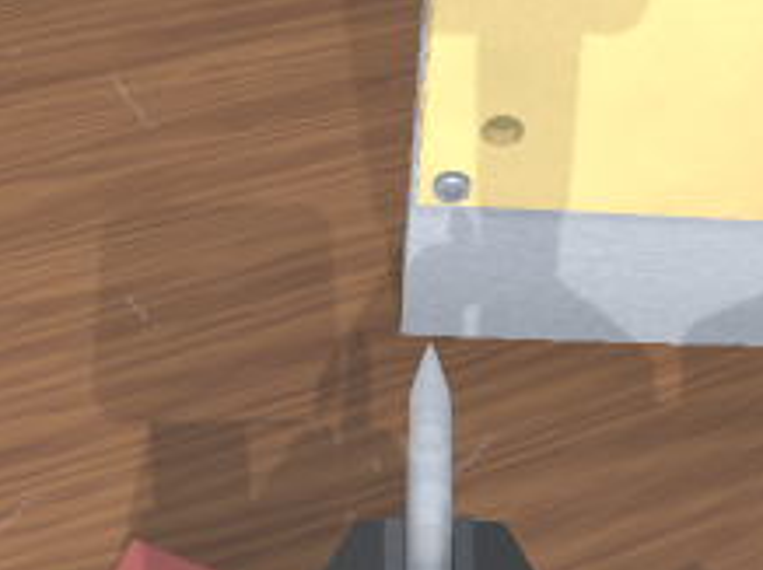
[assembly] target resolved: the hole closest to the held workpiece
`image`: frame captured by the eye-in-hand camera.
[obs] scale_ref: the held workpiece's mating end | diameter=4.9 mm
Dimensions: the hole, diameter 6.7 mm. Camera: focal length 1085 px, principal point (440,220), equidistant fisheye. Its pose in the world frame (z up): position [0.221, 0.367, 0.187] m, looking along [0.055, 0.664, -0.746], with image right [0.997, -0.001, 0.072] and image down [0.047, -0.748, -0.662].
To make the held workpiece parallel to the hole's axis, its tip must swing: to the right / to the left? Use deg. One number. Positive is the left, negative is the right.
0.0
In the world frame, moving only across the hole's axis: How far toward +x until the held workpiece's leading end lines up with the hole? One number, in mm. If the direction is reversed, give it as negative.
+11
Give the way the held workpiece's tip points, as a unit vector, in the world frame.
[0.00, 1.00, 0.00]
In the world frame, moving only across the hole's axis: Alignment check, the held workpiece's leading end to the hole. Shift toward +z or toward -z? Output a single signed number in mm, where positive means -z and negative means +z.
+6
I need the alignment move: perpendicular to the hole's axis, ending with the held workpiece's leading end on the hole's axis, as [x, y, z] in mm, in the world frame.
[11.2, 0.0, -5.8]
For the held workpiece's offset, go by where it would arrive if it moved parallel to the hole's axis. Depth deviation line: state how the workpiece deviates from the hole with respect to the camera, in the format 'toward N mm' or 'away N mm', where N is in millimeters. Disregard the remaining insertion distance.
toward 7 mm
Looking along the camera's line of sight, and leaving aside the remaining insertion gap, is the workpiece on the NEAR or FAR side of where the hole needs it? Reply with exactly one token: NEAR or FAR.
NEAR
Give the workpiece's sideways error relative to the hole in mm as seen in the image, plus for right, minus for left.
-11 mm
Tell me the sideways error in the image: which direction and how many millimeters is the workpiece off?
Left, 11 mm
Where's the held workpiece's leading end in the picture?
(430,346)
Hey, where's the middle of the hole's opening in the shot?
(502,131)
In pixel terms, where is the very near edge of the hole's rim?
(502,115)
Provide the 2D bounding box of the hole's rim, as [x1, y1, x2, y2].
[480, 115, 524, 146]
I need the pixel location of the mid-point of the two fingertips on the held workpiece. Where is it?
(429,548)
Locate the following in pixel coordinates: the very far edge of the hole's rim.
(502,146)
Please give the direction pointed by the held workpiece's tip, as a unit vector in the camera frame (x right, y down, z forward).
[0.00, -0.75, 0.66]
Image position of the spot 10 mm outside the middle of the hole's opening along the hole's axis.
(505,178)
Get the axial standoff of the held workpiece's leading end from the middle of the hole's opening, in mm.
45 mm
